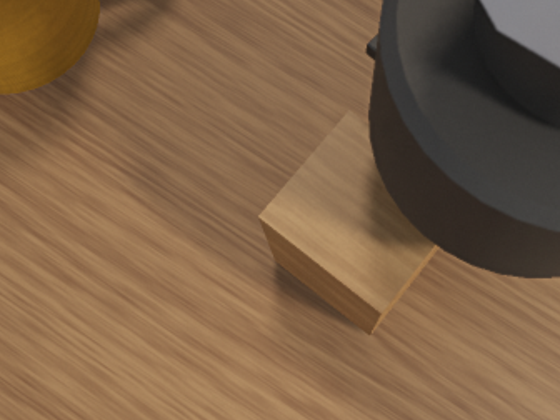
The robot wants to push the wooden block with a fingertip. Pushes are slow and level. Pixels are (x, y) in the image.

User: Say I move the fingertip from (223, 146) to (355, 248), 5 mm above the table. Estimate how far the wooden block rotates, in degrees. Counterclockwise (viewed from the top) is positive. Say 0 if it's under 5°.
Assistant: 0
